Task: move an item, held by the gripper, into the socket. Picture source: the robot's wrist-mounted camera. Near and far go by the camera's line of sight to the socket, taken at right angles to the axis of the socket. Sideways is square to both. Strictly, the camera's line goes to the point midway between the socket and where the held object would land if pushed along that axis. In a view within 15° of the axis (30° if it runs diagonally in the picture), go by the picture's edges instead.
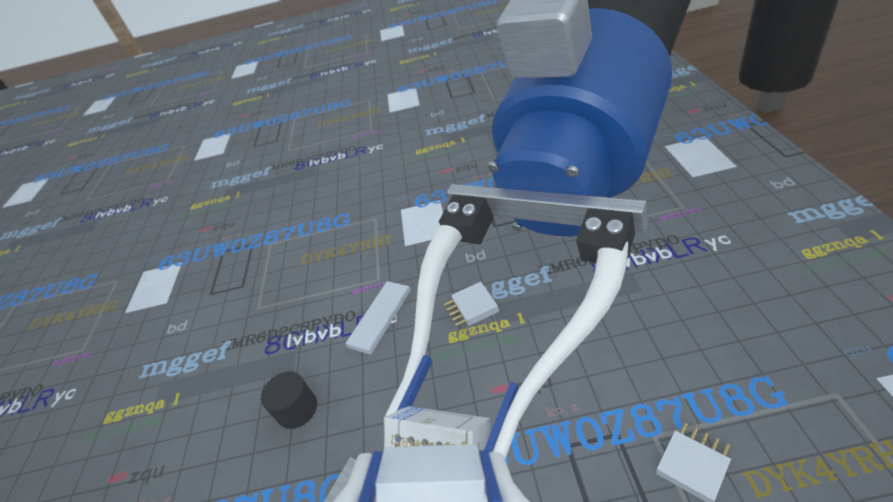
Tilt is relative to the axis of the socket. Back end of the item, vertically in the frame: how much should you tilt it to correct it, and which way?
17.2°, up

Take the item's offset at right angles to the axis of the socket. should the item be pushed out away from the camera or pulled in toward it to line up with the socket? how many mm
pushed out away from the camera, 5 mm

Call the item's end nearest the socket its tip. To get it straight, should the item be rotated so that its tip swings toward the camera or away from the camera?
Toward the camera
